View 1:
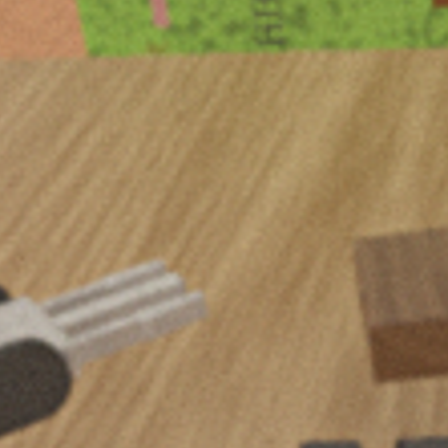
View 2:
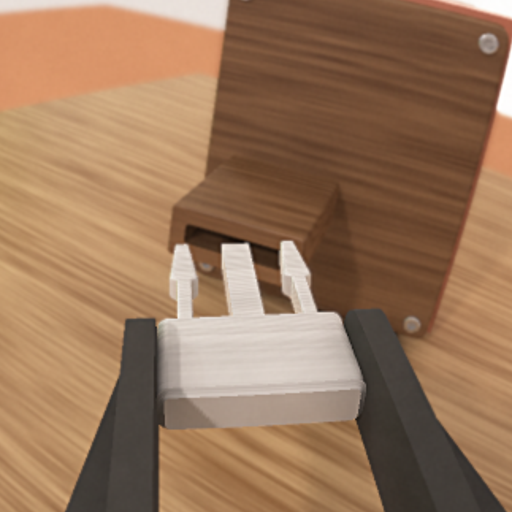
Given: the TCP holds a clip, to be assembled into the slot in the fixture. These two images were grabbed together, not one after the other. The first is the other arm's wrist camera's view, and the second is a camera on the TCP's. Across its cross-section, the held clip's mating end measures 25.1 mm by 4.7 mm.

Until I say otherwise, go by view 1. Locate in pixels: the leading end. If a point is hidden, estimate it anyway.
(183, 287)
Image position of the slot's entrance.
(362, 309)
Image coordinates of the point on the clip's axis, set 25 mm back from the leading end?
(61, 332)
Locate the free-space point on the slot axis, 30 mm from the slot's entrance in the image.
(215, 328)
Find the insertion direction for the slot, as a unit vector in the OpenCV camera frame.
[0.99, -0.13, -0.06]
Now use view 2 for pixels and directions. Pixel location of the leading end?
(234, 253)
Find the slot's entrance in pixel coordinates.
(232, 246)
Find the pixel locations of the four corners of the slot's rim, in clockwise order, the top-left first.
(185, 223), (284, 251), (280, 271), (183, 242)
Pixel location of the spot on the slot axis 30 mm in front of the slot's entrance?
(186, 301)
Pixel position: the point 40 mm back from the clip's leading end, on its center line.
(259, 387)
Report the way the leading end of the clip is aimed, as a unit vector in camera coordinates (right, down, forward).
[-0.02, -0.48, 0.88]
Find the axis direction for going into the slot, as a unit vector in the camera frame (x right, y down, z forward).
[0.39, -0.40, 0.83]
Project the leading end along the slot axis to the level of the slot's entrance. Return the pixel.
(281, 196)
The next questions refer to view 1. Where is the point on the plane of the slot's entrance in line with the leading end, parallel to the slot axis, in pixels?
(360, 264)
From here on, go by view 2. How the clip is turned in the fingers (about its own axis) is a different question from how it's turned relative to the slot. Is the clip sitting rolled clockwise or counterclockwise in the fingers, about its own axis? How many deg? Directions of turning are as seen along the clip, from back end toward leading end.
0°
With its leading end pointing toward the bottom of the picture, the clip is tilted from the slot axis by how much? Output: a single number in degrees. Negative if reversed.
-3
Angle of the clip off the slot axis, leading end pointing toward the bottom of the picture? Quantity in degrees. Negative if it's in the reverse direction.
-3
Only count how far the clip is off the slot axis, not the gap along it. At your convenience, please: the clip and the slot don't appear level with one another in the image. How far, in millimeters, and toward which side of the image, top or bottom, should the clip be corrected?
Toward the bottom, 14.9 mm
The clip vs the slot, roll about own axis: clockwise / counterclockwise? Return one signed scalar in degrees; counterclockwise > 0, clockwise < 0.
+8
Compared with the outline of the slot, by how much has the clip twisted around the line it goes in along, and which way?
Anticlockwise, 8°.
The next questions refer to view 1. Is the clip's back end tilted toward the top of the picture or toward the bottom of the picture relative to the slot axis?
down
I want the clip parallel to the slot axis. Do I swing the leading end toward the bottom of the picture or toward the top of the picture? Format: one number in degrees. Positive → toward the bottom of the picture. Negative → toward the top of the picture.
+13
